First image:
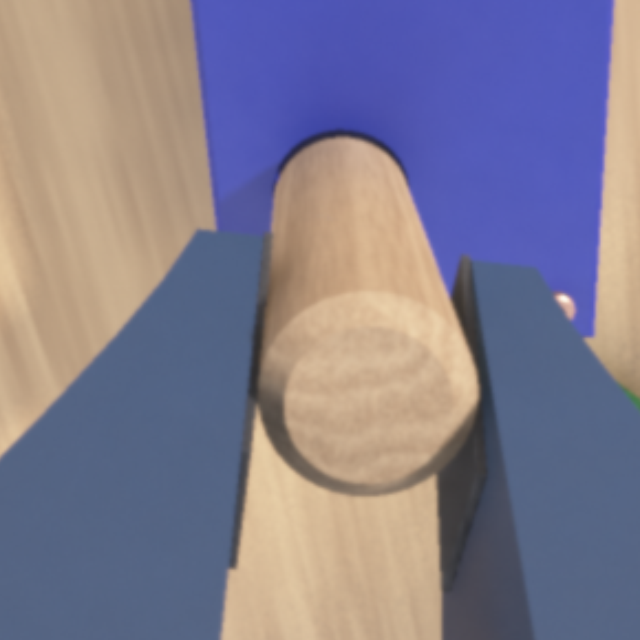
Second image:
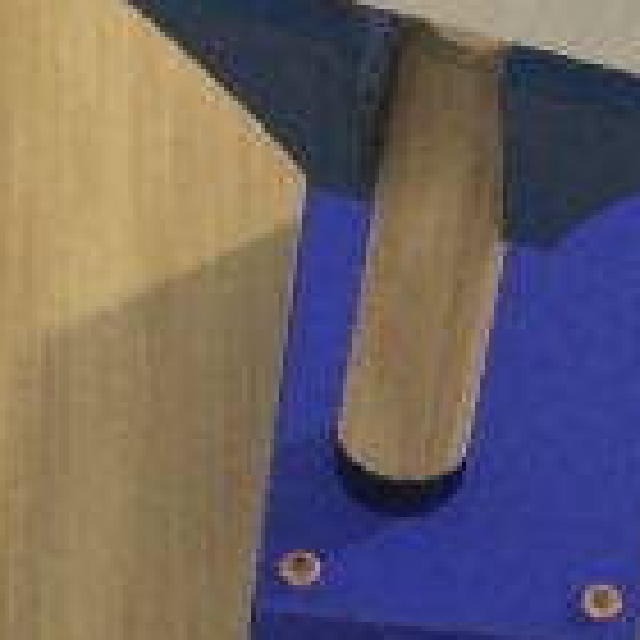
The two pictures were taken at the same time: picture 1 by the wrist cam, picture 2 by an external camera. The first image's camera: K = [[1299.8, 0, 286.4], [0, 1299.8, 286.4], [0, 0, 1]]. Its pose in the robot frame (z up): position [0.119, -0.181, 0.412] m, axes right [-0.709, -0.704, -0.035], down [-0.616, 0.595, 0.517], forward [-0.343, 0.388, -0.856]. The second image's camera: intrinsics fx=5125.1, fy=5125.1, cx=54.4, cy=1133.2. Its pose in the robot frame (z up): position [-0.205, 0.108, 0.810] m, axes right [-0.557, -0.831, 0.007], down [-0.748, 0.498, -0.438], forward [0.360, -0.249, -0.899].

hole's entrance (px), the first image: (340, 192)
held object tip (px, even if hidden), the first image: (341, 201)
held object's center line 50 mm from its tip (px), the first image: (358, 331)
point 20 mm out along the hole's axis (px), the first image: (341, 274)
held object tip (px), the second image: (401, 447)
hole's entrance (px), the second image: (399, 460)
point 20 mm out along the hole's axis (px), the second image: (410, 369)
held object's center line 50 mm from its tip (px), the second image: (456, 131)
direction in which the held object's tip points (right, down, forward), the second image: [-0.08, 0.64, 0.76]
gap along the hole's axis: 2.7 mm
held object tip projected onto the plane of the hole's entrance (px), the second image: (399, 459)
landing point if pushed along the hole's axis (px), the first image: (340, 191)
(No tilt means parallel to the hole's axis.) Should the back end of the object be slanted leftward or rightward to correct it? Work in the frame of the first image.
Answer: It should be slanted leftward.
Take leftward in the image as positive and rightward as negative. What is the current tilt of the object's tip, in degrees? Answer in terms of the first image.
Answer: 2°
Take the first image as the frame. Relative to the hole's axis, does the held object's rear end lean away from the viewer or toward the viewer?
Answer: toward
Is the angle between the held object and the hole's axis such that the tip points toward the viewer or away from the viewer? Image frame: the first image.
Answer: away
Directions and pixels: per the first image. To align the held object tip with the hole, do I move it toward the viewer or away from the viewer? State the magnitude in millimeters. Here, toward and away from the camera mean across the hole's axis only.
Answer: away, 0.1 mm
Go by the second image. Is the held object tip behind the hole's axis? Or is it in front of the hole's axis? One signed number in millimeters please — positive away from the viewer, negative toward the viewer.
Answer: 0.1
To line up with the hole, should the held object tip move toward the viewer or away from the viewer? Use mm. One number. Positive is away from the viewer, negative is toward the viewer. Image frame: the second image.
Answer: -0.1
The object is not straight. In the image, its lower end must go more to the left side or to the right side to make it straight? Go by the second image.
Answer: right
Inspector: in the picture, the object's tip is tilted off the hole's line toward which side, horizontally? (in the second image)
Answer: Left
